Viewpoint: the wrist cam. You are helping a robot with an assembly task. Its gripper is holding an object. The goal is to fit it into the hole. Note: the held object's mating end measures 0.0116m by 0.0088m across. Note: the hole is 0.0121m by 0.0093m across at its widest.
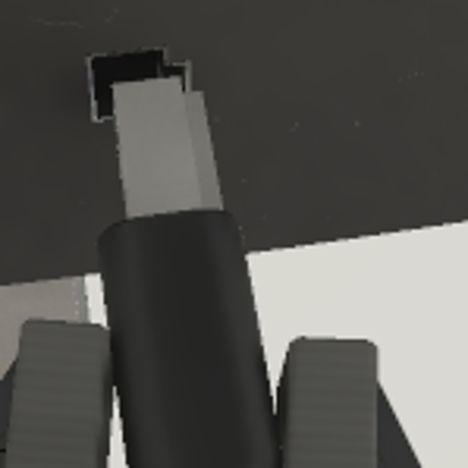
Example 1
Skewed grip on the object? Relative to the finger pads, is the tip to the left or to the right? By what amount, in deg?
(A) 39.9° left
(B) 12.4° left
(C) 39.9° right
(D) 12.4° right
B
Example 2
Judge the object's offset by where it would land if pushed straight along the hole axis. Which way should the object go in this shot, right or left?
It should go left.
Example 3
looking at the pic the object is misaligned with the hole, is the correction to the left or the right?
to the left
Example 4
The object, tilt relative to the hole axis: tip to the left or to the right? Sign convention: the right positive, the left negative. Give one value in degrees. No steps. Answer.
0.0
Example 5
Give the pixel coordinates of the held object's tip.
(146, 108)
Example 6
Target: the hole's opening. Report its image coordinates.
(129, 84)
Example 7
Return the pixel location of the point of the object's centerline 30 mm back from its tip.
(192, 395)
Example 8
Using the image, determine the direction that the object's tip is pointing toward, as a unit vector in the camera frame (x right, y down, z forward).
[-0.15, -0.86, 0.49]
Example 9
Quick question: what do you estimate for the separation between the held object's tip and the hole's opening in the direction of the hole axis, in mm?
2 mm
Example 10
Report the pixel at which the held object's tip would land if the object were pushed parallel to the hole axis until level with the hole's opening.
(143, 88)
